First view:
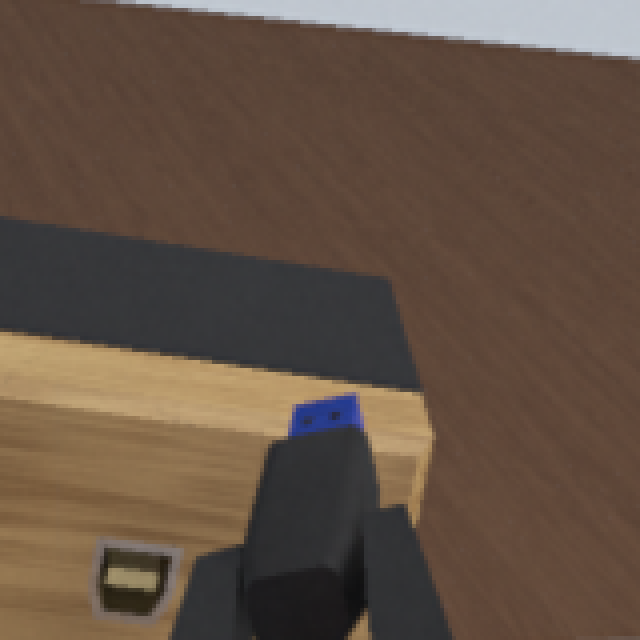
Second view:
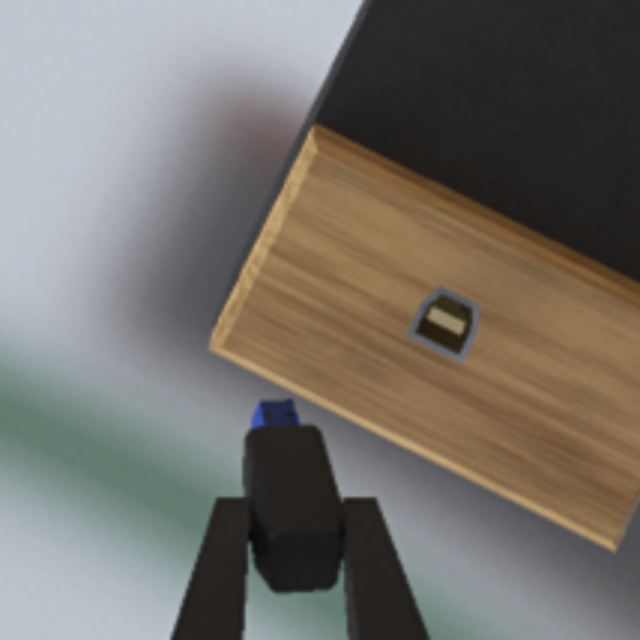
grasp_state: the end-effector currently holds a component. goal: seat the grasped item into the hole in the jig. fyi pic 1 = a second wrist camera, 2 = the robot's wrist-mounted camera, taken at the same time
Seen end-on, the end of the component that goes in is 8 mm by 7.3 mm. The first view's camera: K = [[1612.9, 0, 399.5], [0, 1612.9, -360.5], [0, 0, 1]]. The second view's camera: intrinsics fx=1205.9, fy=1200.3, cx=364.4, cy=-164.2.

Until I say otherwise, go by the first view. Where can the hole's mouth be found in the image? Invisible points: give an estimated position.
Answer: (132, 582)

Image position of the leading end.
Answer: (331, 426)

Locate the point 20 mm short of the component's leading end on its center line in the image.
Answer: (317, 508)

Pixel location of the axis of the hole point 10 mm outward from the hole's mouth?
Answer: (129, 630)

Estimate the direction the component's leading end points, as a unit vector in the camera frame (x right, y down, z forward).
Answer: [0.04, 0.02, 1.00]

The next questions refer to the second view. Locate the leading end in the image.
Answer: (275, 420)

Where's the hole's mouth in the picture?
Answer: (447, 322)

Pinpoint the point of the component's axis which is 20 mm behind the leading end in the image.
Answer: (287, 483)

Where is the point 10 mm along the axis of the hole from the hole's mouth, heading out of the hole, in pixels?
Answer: (452, 342)

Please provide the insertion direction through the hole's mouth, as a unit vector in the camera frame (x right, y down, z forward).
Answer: [-0.01, 0.08, 1.00]

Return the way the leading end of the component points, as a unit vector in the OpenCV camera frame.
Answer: [-0.17, 0.01, 0.99]

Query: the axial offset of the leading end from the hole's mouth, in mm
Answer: 5.5

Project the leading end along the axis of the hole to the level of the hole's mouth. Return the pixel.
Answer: (277, 407)

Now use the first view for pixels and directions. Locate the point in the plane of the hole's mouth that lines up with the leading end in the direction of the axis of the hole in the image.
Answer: (328, 405)

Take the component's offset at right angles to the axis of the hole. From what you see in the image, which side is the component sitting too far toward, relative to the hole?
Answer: The right

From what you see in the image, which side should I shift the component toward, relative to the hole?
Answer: The left

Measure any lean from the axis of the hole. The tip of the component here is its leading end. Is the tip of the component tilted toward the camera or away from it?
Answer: away

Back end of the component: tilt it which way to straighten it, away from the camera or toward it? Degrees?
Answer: Away from the camera, 2°

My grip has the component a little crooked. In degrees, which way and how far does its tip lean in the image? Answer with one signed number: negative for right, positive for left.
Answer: -10°

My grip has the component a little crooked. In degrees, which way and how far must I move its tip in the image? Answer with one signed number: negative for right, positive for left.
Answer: 10°

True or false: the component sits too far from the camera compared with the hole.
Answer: False

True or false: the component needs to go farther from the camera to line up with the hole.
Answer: True

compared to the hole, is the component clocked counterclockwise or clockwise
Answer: counterclockwise

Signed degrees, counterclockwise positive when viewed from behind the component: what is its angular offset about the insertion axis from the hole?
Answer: +24

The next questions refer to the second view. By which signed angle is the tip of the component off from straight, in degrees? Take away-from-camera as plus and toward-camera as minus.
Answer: -4°

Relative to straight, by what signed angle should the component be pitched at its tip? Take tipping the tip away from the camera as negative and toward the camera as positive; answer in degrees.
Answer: -4°
